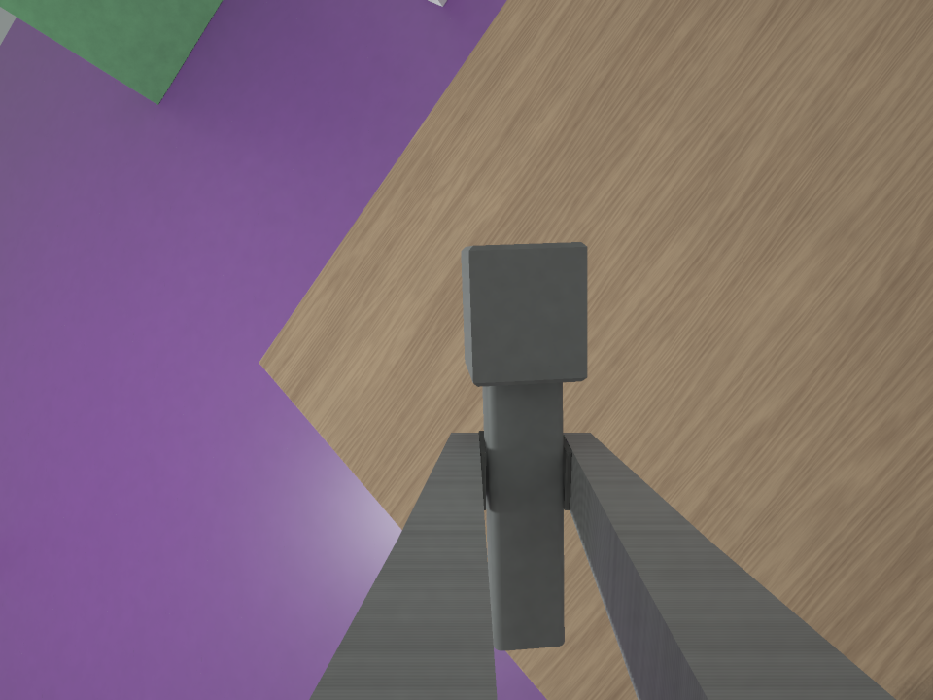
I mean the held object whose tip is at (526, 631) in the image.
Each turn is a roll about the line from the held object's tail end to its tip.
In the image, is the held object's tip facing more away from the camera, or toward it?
Away
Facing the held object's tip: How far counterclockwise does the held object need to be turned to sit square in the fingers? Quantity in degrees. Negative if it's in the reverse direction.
4.2
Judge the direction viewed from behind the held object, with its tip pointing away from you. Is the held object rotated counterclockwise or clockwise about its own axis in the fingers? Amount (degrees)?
Counterclockwise, 4.2°
